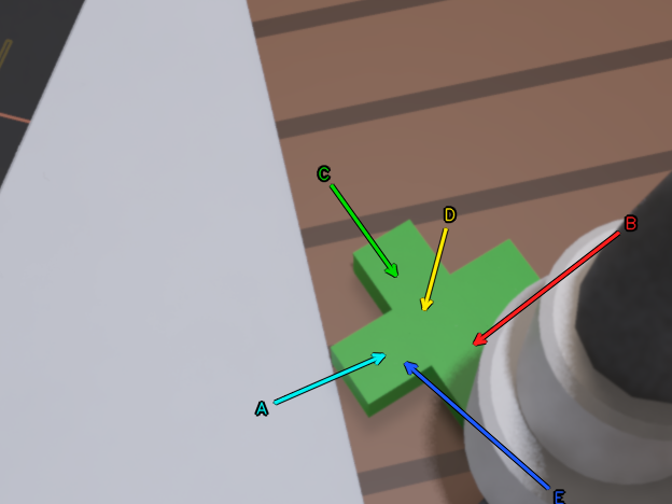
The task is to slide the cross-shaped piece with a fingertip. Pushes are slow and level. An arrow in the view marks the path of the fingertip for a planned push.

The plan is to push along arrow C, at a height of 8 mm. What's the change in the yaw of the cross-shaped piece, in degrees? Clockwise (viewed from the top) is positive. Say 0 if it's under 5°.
0
